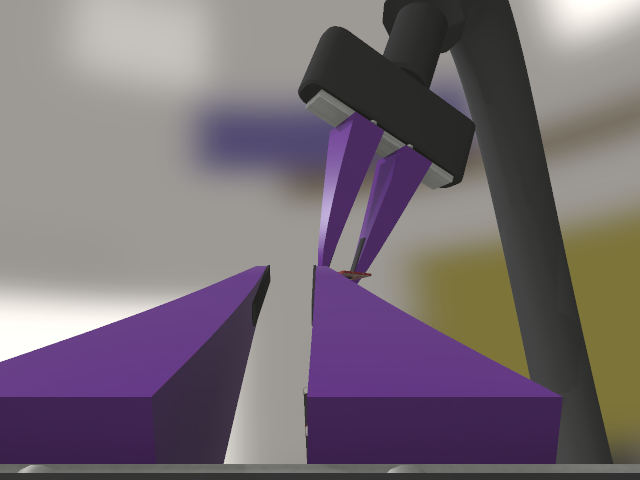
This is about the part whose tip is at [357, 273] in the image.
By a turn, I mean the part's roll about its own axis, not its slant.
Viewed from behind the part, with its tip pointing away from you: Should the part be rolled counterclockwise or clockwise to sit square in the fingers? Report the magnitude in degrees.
counterclockwise, 20°

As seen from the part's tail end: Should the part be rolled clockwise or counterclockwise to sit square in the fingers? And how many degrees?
counterclockwise, 20°

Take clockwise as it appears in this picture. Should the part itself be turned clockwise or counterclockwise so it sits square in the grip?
clockwise

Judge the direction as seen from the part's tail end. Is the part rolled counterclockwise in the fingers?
no
